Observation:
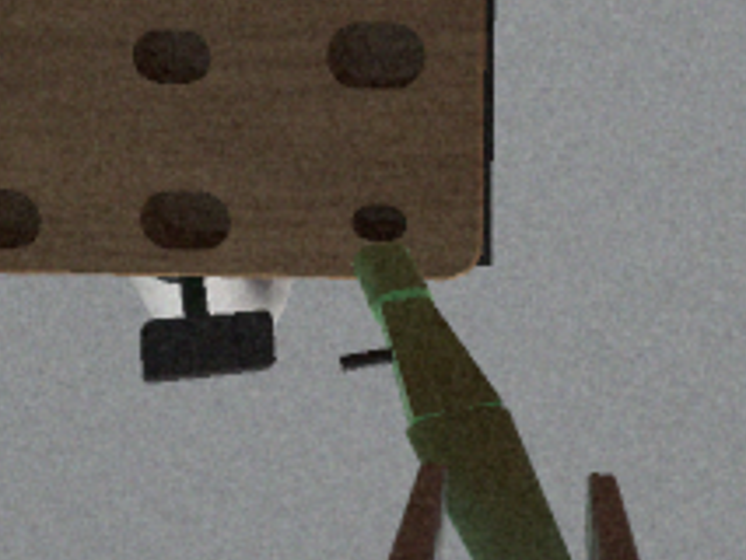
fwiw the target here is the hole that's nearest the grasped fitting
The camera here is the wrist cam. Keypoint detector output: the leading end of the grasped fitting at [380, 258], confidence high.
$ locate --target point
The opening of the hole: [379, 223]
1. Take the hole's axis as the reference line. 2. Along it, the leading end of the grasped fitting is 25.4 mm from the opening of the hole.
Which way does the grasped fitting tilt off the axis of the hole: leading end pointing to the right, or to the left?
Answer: left
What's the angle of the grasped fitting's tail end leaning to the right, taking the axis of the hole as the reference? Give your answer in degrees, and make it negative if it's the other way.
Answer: +22
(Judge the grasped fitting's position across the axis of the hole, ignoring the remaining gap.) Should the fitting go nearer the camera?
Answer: No
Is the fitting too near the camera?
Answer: Yes
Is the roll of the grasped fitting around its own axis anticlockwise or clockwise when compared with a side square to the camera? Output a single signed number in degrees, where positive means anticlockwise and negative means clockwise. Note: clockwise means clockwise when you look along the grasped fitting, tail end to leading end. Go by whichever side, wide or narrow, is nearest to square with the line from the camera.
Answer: -21
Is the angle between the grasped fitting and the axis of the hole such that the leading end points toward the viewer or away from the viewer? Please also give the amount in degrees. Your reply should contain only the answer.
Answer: 6° toward
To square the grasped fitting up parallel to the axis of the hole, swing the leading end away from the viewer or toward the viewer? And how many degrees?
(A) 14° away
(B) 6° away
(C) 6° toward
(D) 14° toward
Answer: B
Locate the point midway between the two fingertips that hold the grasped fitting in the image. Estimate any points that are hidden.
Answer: [515, 503]
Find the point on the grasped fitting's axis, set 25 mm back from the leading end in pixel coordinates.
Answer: [415, 332]
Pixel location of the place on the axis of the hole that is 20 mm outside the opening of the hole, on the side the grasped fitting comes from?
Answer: [369, 254]
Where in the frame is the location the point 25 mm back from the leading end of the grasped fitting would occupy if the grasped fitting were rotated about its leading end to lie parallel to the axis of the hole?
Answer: [366, 310]
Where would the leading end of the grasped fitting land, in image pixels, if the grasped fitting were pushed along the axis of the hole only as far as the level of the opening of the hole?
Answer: [391, 218]
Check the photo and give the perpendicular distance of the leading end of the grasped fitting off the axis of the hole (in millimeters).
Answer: 3.2
